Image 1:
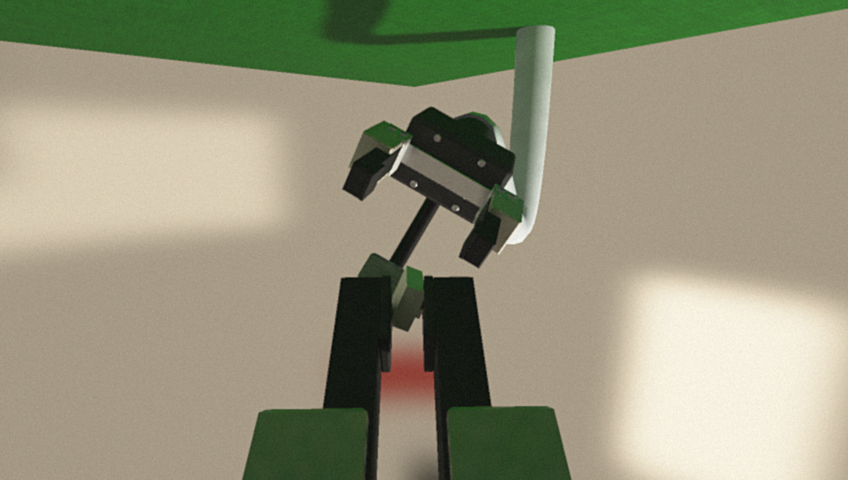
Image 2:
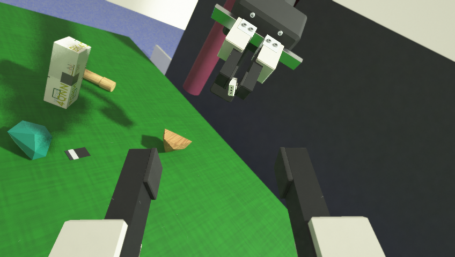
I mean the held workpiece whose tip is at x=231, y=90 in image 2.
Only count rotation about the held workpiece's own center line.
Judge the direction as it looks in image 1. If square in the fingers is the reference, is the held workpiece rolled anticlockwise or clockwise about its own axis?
Clockwise

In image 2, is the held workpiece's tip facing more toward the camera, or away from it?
Toward

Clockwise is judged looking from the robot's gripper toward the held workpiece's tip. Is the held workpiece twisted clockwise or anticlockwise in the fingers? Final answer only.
Clockwise
